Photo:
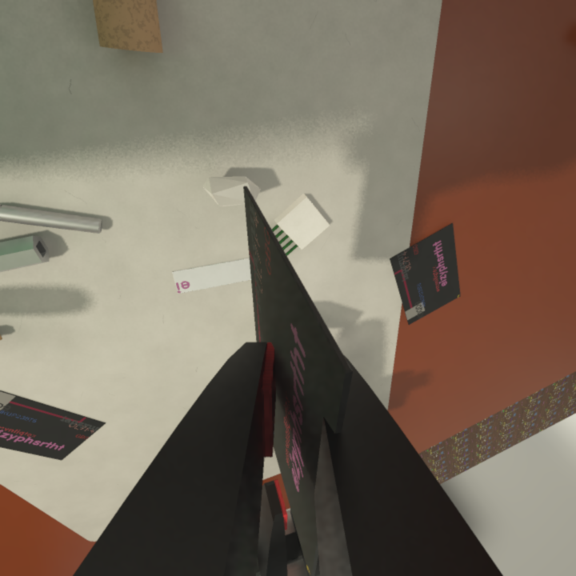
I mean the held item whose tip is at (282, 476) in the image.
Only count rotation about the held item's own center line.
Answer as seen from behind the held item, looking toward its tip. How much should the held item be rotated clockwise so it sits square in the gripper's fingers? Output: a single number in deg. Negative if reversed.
17
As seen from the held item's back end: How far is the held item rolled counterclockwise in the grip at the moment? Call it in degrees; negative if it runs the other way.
17
